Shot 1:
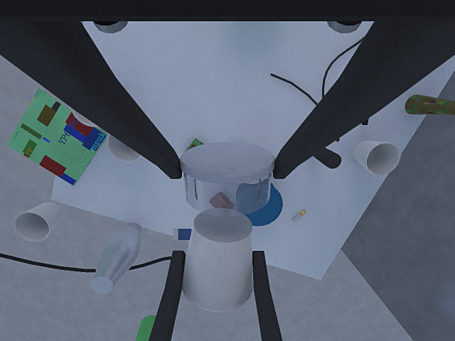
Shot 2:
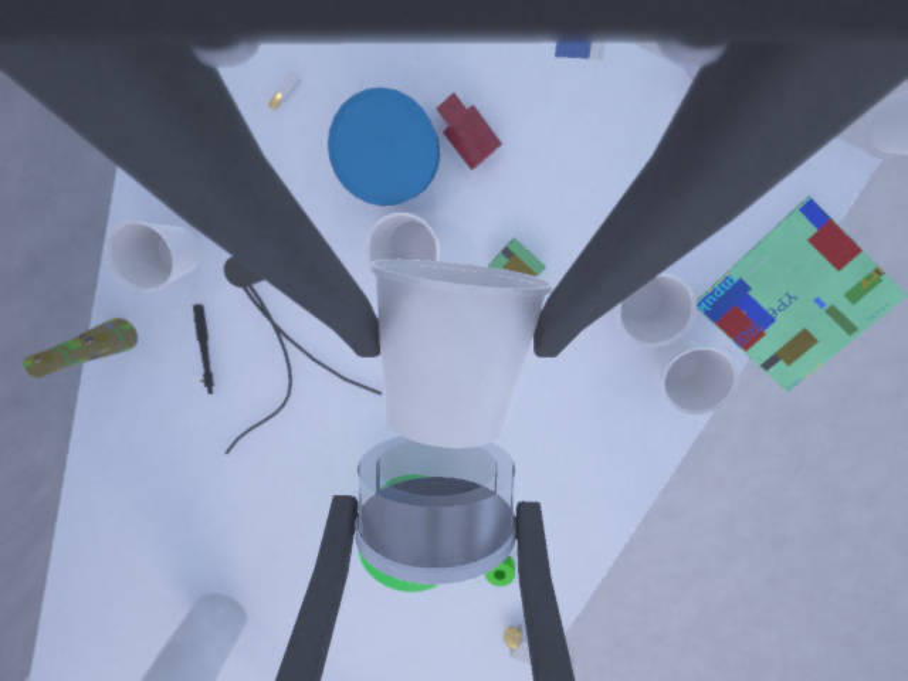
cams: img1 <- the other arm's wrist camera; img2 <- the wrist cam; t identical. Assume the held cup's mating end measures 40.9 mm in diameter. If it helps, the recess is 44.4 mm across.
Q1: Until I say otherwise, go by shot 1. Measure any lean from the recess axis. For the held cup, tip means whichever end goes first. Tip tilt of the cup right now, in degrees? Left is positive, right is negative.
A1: -6°

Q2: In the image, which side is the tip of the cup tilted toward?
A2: Right

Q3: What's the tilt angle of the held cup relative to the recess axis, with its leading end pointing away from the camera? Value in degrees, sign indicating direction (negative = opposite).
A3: 2

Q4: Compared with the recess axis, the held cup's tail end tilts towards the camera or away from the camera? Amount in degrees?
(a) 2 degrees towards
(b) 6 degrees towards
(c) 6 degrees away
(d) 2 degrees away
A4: a

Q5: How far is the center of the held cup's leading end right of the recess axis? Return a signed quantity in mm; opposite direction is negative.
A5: -3

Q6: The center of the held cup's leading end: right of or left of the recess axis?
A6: left

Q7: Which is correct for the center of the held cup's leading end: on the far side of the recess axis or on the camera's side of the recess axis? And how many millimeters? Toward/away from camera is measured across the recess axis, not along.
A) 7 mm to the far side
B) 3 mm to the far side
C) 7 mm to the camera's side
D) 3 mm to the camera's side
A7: C

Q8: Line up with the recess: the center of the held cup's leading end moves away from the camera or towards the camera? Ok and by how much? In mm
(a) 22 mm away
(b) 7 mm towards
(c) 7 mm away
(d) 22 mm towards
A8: c
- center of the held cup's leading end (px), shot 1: (223, 223)
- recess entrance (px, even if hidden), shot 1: (227, 192)
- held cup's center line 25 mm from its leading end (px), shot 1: (220, 251)
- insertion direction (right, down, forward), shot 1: [0.00, -0.91, -0.40]
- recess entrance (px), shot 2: (436, 463)
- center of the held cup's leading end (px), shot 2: (444, 419)
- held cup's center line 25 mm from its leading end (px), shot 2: (452, 349)
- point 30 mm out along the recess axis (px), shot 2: (437, 385)
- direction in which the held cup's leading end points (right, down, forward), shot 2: [-0.11, 0.96, 0.25]
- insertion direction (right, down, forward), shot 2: [-0.02, 0.98, 0.22]
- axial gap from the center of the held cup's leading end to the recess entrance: 20 mm
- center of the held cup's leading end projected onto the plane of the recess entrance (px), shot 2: (443, 473)
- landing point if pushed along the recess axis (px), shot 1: (223, 197)
